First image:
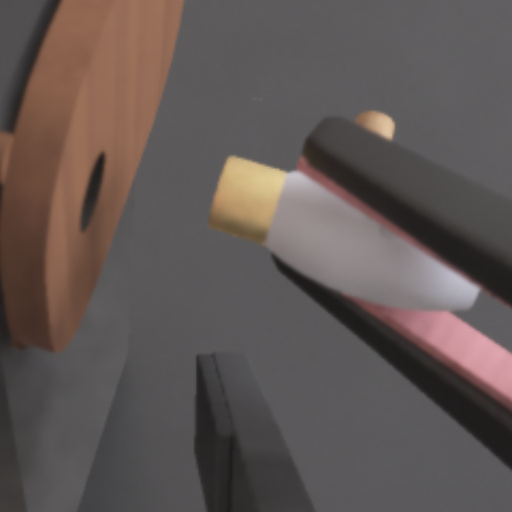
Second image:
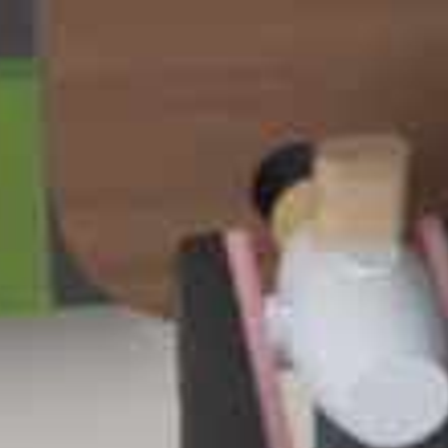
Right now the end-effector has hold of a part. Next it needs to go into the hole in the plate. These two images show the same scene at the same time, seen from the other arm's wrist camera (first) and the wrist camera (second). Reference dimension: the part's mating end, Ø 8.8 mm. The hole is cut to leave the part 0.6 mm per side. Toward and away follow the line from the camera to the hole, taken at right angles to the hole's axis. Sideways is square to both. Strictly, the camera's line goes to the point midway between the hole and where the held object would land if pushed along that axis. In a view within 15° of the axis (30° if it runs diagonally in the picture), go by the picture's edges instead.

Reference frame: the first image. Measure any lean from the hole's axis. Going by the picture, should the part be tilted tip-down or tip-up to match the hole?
tip-down
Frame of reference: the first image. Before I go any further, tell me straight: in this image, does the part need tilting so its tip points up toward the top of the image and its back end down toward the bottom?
No
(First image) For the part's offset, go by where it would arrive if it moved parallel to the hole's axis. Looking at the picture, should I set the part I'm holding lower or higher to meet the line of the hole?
lower
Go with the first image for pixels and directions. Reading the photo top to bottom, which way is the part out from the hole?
Toward the top
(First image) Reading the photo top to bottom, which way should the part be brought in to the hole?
Toward the bottom
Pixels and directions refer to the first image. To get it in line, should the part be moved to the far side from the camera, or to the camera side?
To the camera side, 1 mm.
